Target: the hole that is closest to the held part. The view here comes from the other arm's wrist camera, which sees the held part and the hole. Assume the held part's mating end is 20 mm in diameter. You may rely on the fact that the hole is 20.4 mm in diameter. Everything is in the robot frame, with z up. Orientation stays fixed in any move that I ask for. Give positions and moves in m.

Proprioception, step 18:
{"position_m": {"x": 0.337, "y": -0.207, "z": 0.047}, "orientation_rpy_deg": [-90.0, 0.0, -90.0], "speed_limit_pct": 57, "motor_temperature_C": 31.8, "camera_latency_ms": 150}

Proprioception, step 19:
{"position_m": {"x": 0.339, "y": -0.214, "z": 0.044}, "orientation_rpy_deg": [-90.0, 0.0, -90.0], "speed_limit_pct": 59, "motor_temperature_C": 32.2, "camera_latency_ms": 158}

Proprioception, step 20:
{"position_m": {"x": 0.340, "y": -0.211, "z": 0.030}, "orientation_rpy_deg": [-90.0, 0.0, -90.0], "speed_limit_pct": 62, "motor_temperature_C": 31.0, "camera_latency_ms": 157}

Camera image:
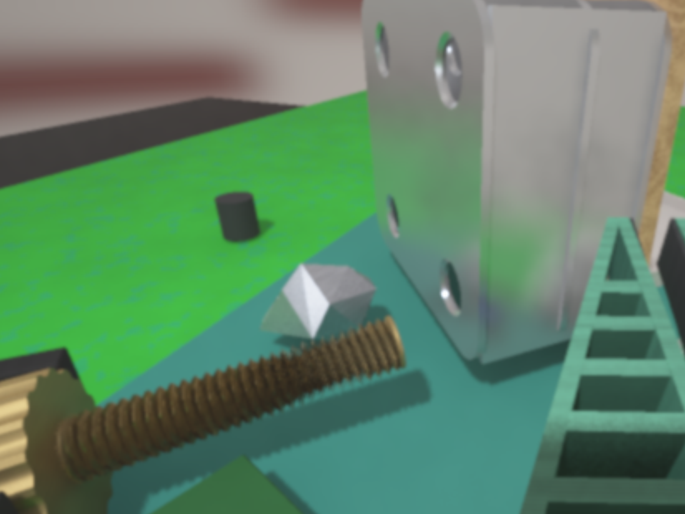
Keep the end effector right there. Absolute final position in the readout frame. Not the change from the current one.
{"x": 0.340, "y": -0.211, "z": 0.030}
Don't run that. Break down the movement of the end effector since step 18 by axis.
{"x": 0.003, "y": -0.004, "z": -0.017}
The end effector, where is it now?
{"x": 0.340, "y": -0.211, "z": 0.030}
